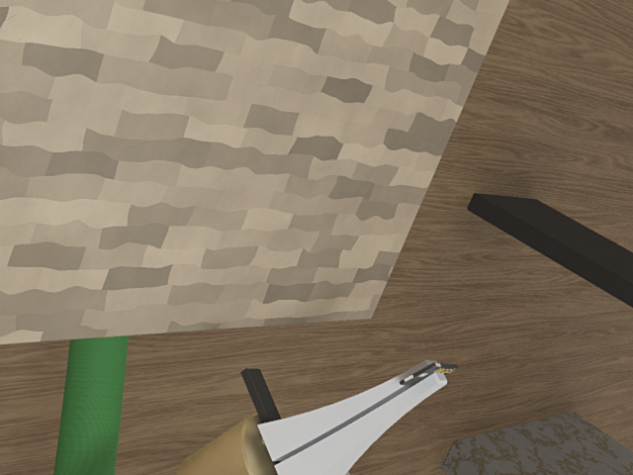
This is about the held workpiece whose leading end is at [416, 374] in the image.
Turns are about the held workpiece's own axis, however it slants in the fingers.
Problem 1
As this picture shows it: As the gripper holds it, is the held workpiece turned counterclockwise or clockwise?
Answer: Clockwise
